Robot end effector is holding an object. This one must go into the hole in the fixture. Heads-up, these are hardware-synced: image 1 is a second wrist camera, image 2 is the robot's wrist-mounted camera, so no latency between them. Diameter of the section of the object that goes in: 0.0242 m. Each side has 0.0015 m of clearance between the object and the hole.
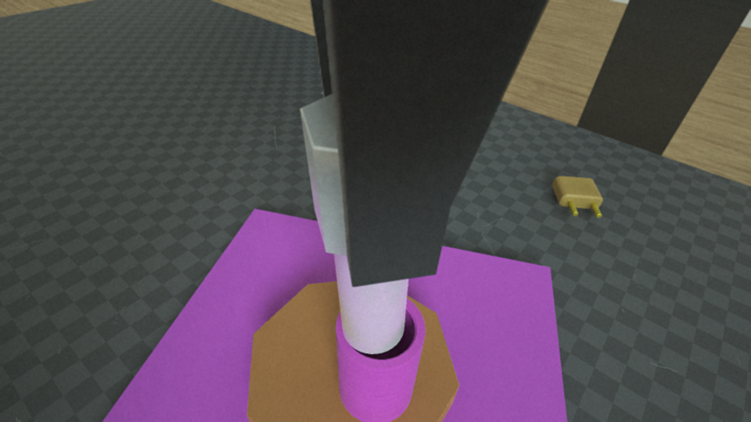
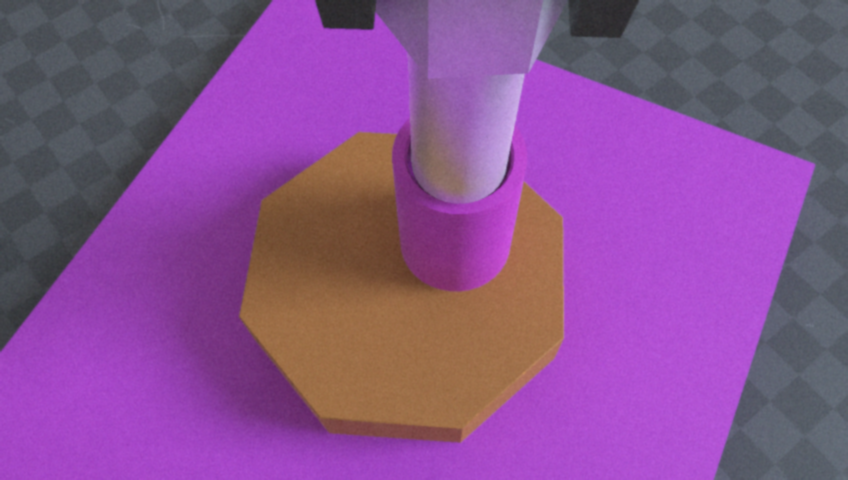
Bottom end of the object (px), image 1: [373, 324]

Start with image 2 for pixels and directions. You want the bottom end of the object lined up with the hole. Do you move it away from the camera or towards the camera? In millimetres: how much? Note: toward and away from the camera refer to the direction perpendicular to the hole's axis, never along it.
Away, 3 mm

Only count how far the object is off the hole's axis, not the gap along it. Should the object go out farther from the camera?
Yes
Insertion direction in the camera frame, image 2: [0.02, 0.44, 0.90]

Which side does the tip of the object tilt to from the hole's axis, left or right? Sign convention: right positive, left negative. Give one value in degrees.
-1

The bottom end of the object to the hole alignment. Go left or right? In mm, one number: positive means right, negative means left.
0
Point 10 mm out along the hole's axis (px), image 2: [460, 132]
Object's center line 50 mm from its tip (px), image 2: [469, 33]
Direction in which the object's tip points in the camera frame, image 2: [0.00, 0.40, 0.92]
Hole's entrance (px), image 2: [459, 154]
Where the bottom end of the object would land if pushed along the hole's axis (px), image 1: [373, 326]
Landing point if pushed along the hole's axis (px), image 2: [458, 164]
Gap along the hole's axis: 2 mm
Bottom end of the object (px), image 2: [459, 161]

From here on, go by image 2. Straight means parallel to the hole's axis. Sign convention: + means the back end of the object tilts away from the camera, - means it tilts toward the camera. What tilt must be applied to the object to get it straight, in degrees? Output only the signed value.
+2
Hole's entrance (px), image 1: [380, 326]
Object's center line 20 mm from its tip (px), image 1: [372, 294]
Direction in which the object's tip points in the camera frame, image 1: [0.00, 0.73, 0.68]
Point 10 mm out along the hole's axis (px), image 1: [382, 311]

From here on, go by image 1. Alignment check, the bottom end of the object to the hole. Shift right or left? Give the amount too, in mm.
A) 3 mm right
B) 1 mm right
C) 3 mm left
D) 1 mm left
A

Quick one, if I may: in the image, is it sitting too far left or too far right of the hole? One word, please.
left
